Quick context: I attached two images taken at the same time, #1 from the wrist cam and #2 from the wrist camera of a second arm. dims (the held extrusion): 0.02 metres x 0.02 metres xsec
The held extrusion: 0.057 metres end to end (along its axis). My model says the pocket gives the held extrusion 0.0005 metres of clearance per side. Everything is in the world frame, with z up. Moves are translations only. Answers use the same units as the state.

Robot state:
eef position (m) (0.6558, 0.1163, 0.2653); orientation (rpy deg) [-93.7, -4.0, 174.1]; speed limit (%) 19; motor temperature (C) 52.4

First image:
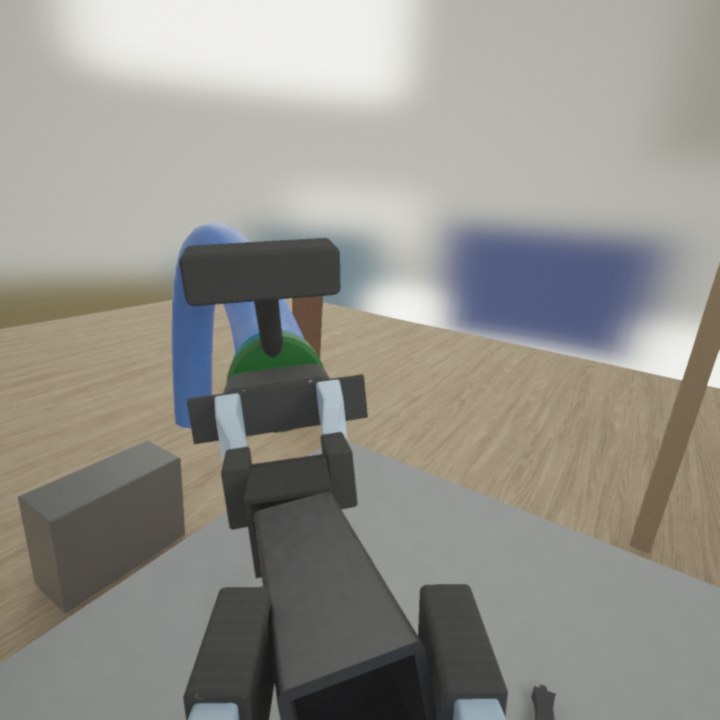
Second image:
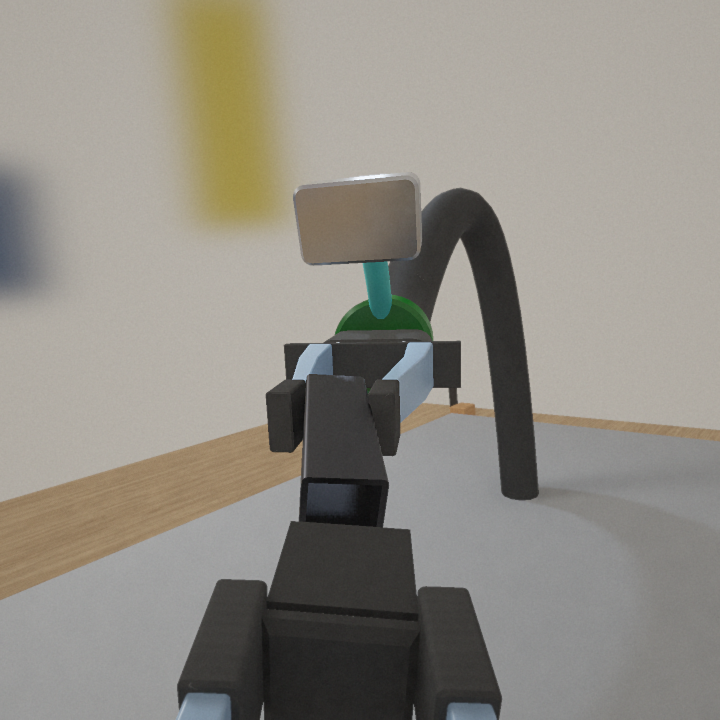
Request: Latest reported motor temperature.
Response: 52.4 C

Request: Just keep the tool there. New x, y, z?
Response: (0.6558, 0.1163, 0.2653)
